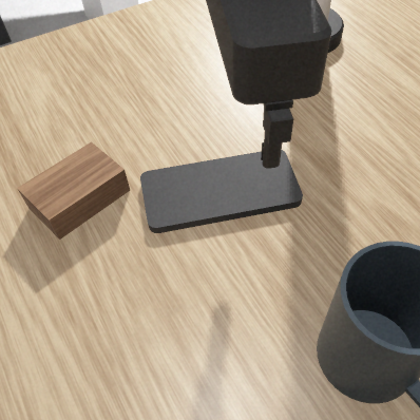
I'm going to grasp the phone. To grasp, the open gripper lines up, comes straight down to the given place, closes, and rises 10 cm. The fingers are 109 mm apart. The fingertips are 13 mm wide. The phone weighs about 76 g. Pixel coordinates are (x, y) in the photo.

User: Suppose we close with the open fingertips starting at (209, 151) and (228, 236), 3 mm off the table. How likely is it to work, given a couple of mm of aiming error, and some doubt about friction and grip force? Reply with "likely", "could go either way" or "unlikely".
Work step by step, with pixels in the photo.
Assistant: Way in: clear.
The fingers overlap it by 6 mm from their tips.
Width at the pads: 71 mm
Once gripped, the pads press on it head-on.
Weight: about 76 g
Center of mass: (220, 188), 2 mm horizontally from the middle of where it's gripped
The pads can hold that.
Answer: likely
